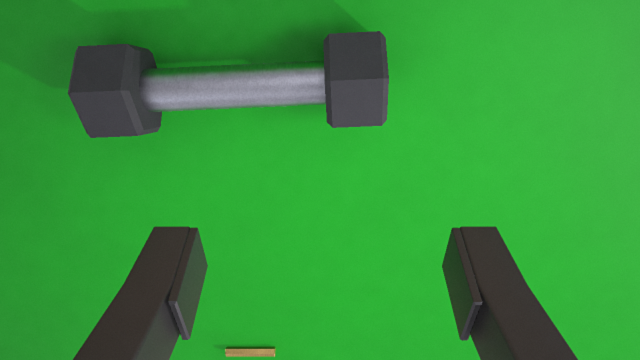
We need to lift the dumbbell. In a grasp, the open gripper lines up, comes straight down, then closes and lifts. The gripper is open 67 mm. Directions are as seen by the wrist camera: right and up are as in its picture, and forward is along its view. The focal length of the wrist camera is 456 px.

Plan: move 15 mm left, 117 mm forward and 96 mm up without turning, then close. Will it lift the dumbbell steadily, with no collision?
No.

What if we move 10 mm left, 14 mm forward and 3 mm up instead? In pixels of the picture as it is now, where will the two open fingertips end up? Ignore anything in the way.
(183, 229) and (401, 229)
